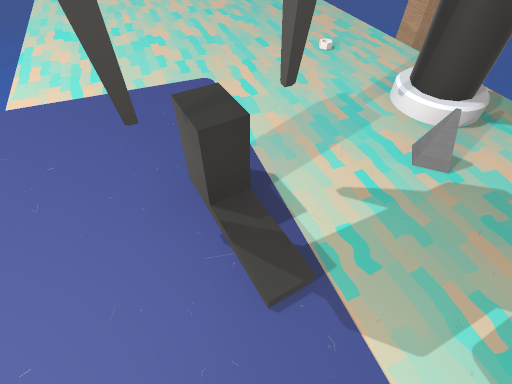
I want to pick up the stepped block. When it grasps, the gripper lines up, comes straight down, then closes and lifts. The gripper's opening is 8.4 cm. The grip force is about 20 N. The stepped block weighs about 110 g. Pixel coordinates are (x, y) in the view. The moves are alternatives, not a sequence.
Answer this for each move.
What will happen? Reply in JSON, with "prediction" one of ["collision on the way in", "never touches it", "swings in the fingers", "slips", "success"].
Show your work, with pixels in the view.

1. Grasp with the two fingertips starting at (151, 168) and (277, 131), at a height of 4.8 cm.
Way in: clear.
The fingers overlap it by 2.5 cm from their tips.
Width at the pads: 3.2 cm
Once gripped, the pads press on it head-on.
Weight: about 110 g
Center of mass: (223, 168), 0.1 cm horizontally from the middle of where it's gripped
The pads can hold that.
Answer: {"prediction": "success"}

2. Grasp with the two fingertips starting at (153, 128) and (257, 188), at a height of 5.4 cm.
Way in: clear.
The fingers overlap it by 1.9 cm from their tips.
They meet a corner or a slope.
That's too steep for friction to hold.
Answer: {"prediction": "slips"}

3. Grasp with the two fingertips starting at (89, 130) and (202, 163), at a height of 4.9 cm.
Way in: a finger hits the stepped block at (199, 127).
Answer: {"prediction": "collision on the way in"}
